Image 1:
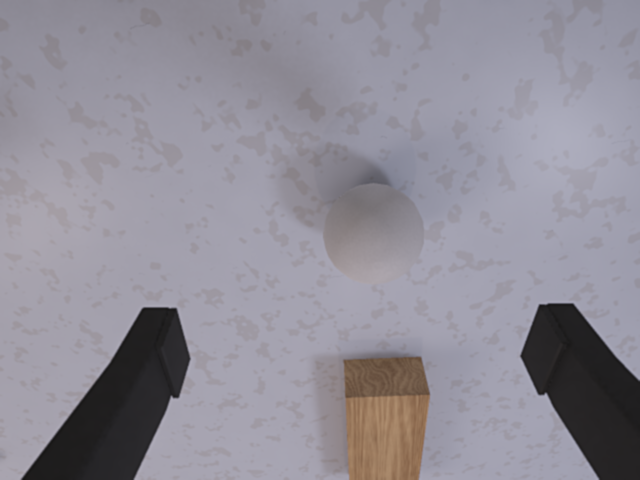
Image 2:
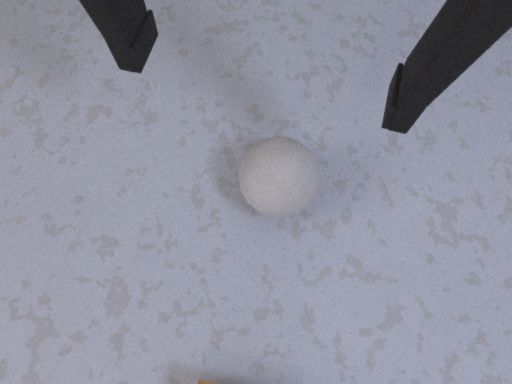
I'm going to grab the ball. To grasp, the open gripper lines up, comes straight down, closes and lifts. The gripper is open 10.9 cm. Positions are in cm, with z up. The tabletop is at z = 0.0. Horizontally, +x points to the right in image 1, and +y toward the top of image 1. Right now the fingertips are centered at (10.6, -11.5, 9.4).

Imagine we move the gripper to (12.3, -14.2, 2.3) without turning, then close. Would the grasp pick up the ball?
Yes
